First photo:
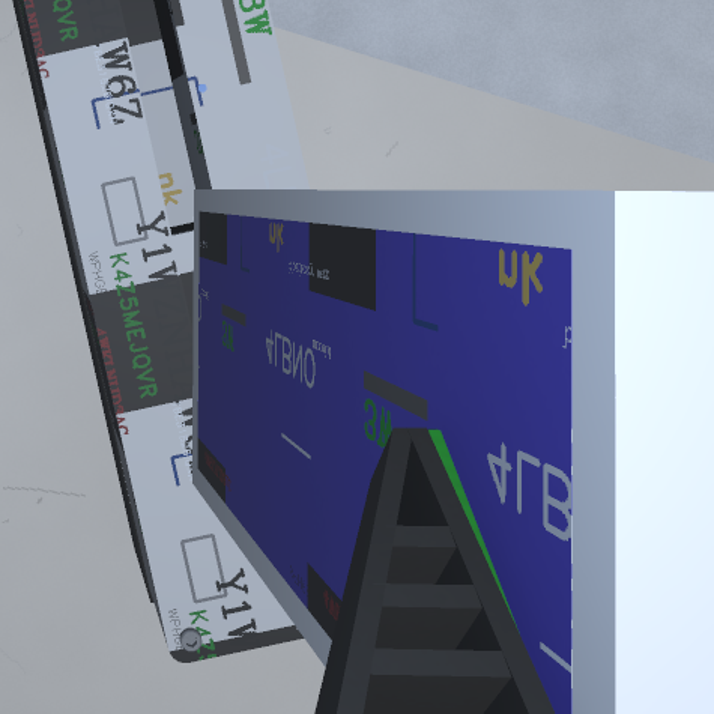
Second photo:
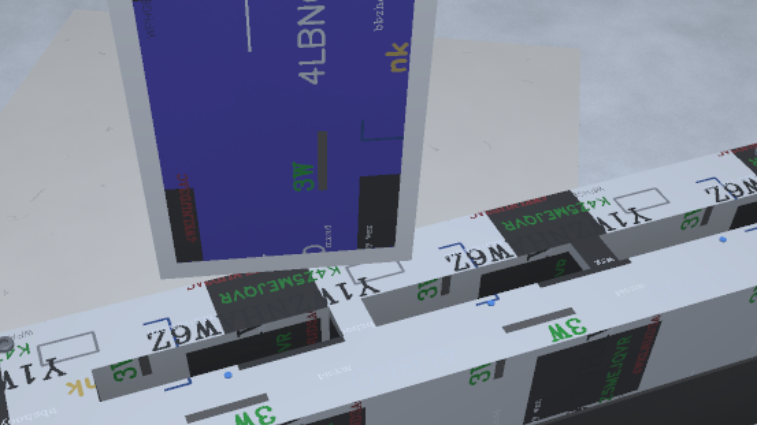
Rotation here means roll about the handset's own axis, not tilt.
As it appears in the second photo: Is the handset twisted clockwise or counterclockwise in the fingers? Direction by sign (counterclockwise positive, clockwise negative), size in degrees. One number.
0
